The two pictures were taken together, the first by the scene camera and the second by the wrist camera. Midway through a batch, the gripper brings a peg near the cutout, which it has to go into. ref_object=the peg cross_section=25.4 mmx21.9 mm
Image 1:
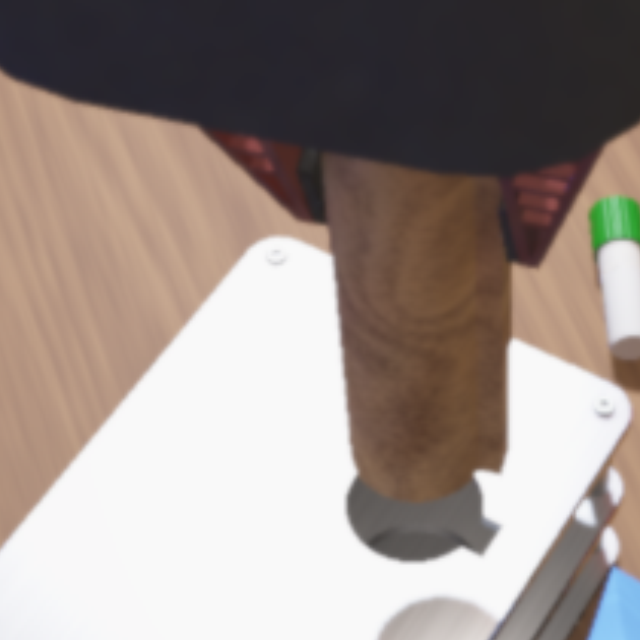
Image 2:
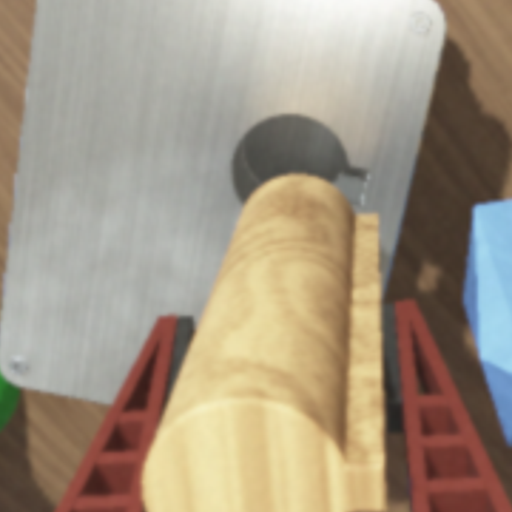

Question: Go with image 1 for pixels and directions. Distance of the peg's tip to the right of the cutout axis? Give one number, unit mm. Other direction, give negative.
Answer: 1

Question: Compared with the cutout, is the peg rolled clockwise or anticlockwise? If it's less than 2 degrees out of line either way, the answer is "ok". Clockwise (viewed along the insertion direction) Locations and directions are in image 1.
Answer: anticlockwise

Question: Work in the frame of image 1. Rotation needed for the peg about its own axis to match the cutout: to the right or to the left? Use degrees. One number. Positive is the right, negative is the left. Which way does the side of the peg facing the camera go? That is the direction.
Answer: -15.7

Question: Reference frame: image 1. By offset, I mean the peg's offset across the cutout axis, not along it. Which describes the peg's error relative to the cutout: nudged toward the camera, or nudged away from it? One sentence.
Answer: It's nudged toward the camera.

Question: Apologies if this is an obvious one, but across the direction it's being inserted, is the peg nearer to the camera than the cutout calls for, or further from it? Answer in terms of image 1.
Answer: nearer

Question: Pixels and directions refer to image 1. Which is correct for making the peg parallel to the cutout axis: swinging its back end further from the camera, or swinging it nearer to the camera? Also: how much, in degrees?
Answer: nearer, 0.1 degrees
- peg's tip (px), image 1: [417, 446]
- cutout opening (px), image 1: [414, 503]
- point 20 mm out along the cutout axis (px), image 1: [413, 436]
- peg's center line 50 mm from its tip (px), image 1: [407, 246]
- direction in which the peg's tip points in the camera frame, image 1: [-0.05, 0.61, 0.79]
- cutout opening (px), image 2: [290, 172]
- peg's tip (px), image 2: [298, 233]
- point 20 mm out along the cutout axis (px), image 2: [285, 198]
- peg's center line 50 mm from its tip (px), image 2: [278, 333]
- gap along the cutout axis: 26 mm
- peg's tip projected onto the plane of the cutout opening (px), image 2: [303, 197]
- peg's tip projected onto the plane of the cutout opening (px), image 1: [419, 532]

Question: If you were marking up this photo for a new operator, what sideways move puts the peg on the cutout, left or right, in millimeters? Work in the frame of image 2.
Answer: Left, 3 mm

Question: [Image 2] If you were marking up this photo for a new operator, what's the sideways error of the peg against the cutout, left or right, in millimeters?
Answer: Right, 3 mm
